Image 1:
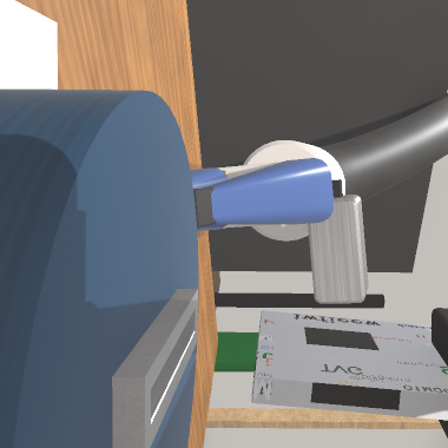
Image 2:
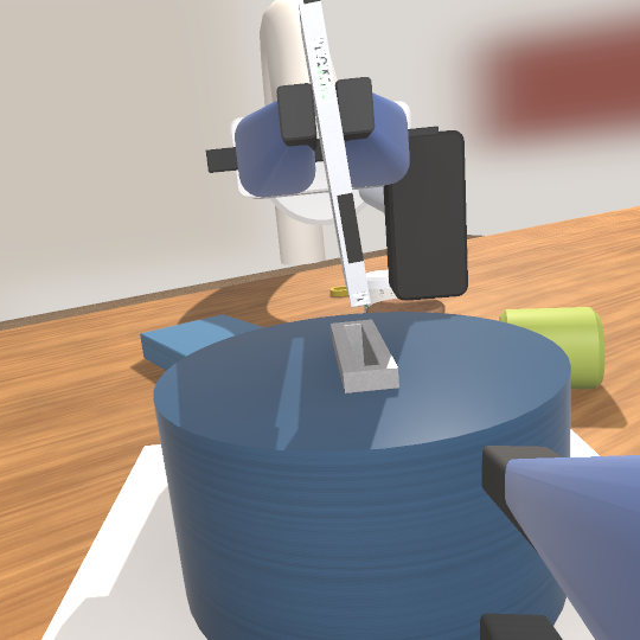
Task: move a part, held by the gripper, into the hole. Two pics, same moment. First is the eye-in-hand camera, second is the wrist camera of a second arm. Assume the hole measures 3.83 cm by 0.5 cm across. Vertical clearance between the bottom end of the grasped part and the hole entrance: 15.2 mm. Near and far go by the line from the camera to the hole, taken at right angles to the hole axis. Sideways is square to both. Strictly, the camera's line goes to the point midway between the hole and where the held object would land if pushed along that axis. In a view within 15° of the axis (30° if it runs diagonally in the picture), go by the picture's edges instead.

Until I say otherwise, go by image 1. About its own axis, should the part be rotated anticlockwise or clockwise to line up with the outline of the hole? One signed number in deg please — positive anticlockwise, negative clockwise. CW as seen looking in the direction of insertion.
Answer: 2
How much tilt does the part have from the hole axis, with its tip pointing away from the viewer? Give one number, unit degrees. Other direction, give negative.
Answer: -2
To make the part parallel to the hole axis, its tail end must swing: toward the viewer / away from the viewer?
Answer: Toward
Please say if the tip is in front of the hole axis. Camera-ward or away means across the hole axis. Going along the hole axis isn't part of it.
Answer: No
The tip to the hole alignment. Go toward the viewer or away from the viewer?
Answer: Toward
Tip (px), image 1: [257, 348]
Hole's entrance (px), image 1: [177, 354]
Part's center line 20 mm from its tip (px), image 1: [355, 357]
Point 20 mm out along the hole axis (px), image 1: [281, 355]
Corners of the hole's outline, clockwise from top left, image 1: [195, 309], [195, 330], [151, 421], [151, 389]
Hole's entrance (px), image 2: [359, 342]
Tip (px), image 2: [355, 288]
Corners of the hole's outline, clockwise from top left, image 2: [343, 325], [361, 323], [379, 364], [357, 366]
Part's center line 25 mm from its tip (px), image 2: [338, 187]
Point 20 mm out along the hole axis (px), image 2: [353, 266]
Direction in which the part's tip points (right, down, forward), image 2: [0.18, 0.95, 0.25]
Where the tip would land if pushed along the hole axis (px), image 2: [360, 346]
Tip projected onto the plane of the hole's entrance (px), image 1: [181, 347]
